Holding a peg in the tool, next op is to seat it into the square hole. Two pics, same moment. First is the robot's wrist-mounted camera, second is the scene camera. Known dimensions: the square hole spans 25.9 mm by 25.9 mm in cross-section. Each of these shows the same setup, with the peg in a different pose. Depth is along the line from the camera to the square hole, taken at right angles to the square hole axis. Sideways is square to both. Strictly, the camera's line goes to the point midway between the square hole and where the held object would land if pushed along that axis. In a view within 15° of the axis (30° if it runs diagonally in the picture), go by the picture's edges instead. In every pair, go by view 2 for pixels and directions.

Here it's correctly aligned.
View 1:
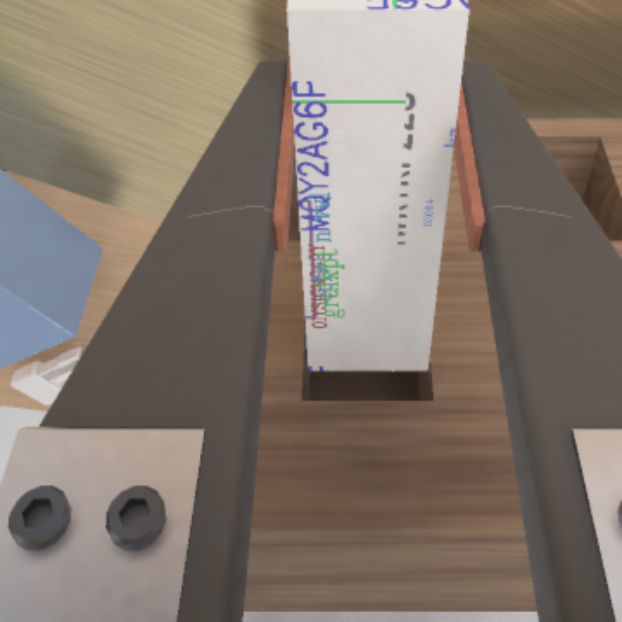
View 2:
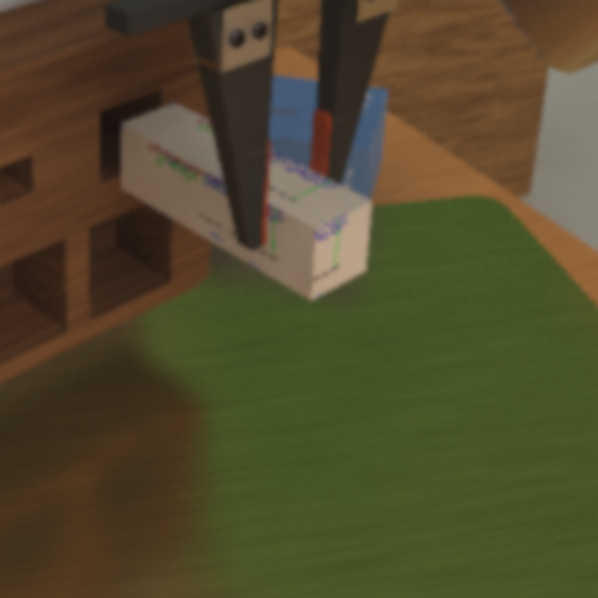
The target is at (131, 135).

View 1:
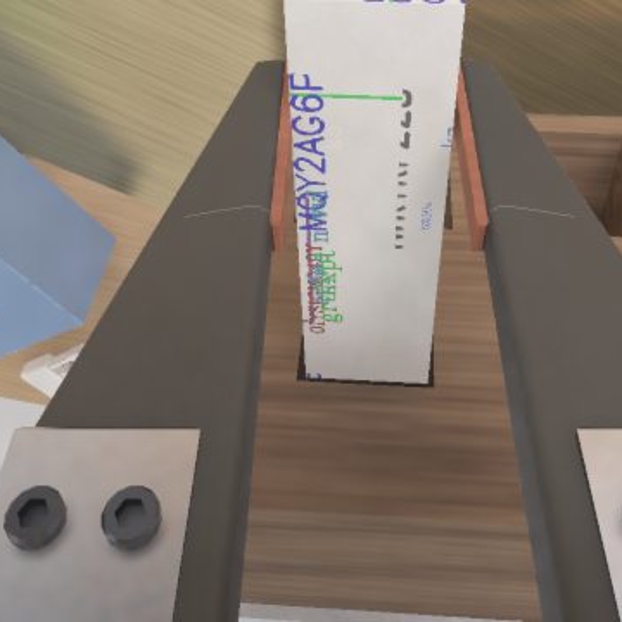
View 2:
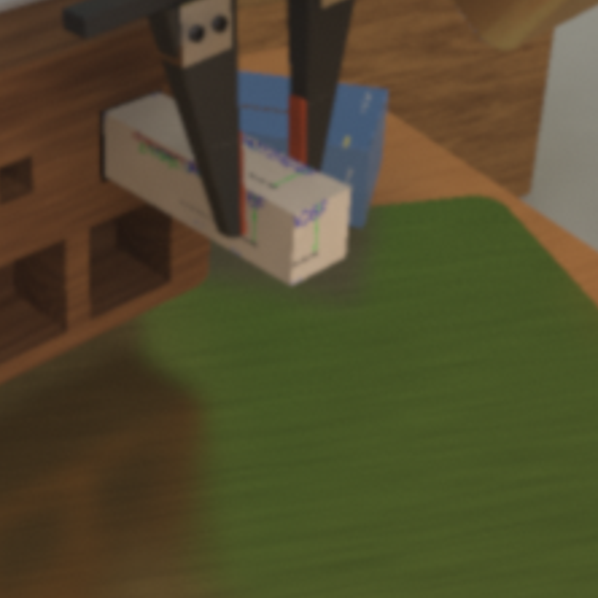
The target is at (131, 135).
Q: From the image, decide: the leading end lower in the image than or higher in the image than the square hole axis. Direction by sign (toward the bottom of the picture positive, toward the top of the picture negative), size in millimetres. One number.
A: -1
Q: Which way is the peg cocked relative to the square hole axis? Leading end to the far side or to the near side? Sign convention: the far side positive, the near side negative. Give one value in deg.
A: 0
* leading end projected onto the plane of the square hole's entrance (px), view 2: (130, 133)

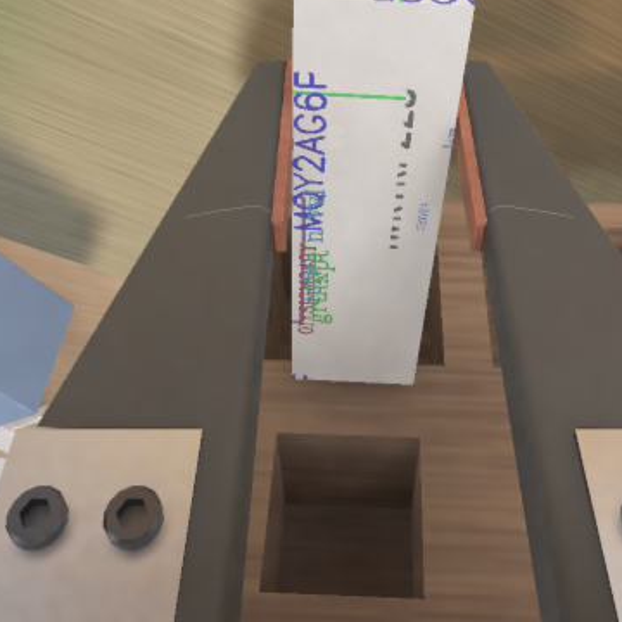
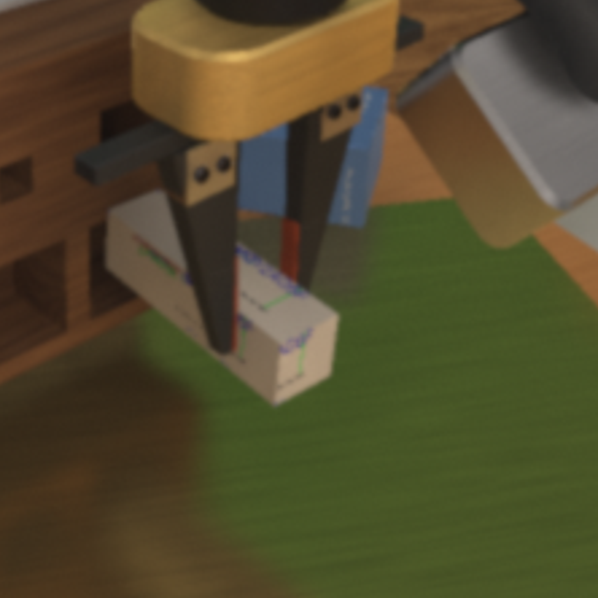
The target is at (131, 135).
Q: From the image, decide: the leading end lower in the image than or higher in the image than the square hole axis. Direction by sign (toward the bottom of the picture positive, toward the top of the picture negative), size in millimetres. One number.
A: +25
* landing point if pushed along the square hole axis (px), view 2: (130, 225)

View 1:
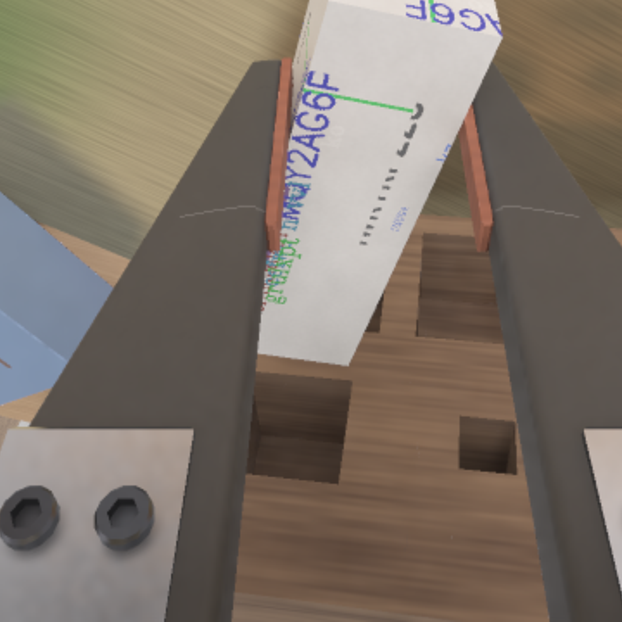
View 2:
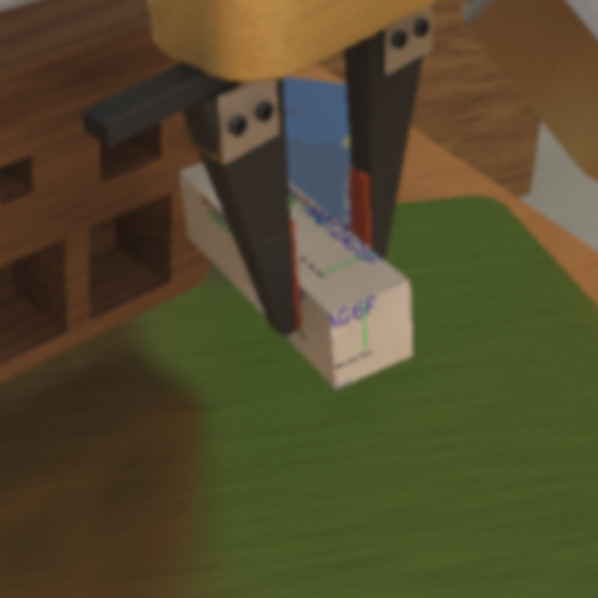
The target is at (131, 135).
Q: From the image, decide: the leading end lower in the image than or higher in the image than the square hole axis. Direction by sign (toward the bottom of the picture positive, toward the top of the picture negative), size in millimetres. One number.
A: +2
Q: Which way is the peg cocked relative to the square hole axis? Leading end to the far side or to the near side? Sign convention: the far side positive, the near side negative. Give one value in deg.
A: +13
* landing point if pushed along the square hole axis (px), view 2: (122, 139)

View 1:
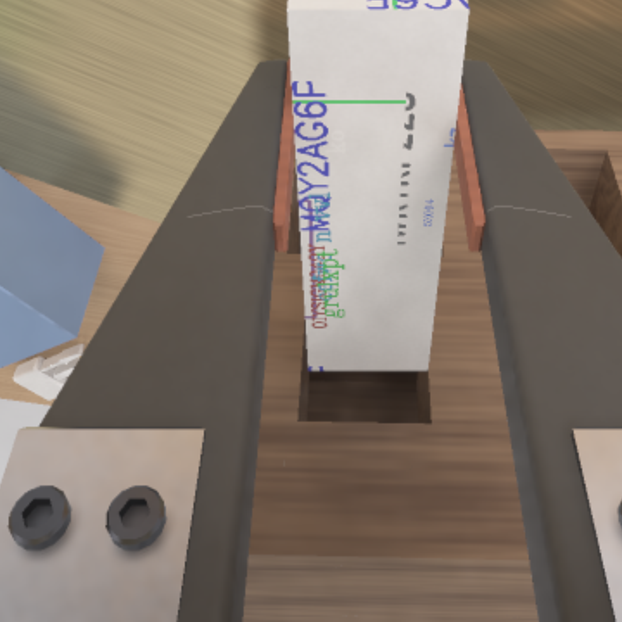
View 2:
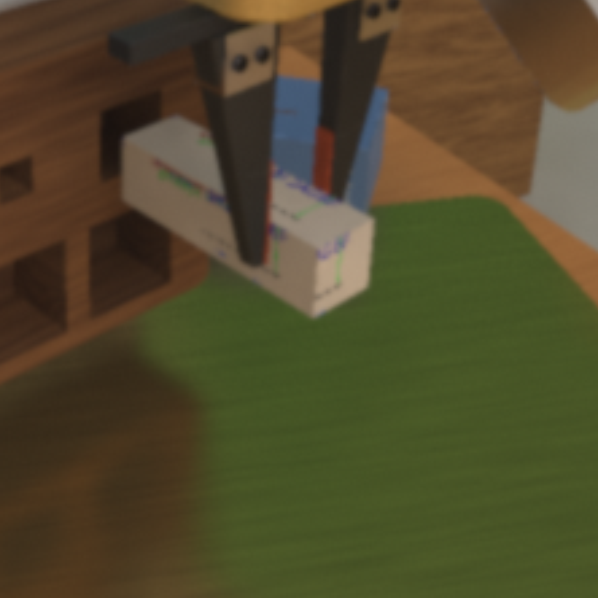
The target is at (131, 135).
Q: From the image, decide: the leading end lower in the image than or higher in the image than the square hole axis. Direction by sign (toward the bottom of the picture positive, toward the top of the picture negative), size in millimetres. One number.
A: +3
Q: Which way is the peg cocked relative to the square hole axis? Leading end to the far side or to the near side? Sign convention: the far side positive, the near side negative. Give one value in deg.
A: -1
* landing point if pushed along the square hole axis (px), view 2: (130, 146)
